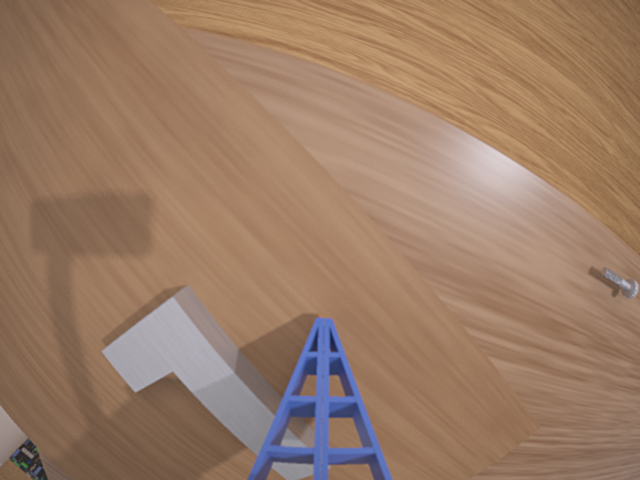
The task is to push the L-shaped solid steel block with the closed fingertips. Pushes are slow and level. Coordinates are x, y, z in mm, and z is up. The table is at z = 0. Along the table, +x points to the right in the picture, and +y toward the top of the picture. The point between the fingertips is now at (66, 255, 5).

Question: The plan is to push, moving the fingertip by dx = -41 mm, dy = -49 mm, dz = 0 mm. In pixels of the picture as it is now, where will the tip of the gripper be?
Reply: (242, 408)

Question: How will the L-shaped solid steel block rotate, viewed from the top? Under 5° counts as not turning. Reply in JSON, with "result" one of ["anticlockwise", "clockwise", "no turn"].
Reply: {"result": "clockwise"}

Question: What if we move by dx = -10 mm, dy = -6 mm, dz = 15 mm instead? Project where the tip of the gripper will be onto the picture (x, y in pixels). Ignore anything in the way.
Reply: (299, 360)

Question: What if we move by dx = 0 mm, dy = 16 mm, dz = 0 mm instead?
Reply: (324, 294)
